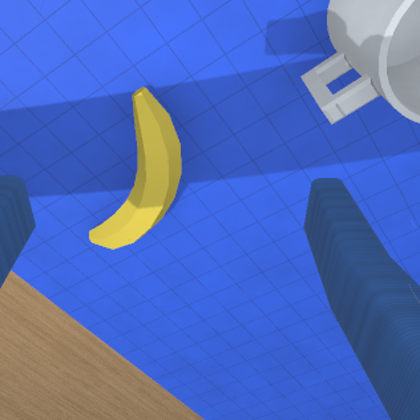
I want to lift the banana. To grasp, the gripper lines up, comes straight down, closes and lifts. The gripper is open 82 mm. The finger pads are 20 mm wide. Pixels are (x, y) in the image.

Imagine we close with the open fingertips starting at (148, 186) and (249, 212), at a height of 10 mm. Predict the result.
A finger hits the banana on the way in.
